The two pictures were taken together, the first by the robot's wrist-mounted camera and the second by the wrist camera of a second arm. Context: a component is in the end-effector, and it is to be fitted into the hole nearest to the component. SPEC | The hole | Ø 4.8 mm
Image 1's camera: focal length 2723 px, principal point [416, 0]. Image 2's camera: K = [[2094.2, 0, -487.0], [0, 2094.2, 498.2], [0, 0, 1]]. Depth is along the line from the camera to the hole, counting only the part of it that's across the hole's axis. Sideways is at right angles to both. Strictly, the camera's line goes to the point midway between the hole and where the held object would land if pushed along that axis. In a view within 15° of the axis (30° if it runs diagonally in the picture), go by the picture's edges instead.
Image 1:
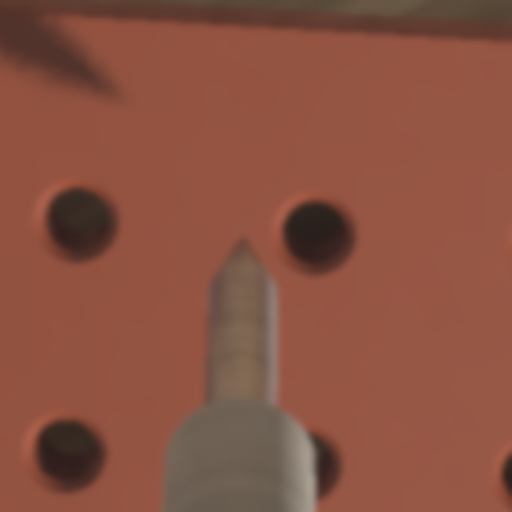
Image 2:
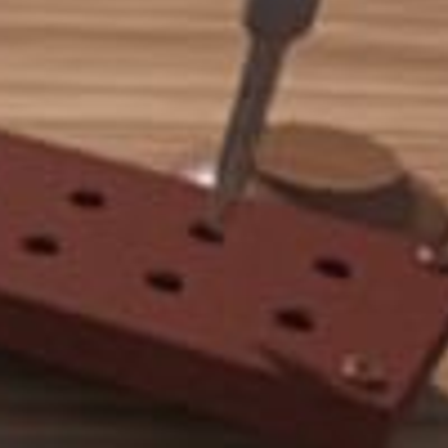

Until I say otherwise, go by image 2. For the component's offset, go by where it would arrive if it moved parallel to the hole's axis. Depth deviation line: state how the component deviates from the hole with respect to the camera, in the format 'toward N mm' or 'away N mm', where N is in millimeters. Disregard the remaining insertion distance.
toward 2.3 mm
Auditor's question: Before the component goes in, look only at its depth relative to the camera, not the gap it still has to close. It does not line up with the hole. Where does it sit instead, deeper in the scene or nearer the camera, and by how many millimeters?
Nearer the camera, 2.3 mm
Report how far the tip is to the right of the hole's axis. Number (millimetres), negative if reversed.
4.6
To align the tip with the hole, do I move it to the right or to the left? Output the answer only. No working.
Left
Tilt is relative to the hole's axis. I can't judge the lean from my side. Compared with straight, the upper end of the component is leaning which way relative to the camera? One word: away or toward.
away
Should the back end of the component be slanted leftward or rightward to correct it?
It should be slanted leftward.
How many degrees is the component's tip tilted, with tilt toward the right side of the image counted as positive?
-2°
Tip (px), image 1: [243, 241]
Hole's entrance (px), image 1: [314, 234]
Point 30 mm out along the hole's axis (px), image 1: [315, 333]
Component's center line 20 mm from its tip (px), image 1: [240, 401]
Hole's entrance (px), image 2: [167, 281]
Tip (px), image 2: [216, 232]
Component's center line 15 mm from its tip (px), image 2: [248, 116]
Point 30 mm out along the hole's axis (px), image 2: [215, 68]
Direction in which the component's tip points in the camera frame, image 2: [-0.17, 0.93, 0.31]
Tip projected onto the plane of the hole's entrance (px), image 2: [201, 296]
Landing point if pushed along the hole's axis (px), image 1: [246, 214]
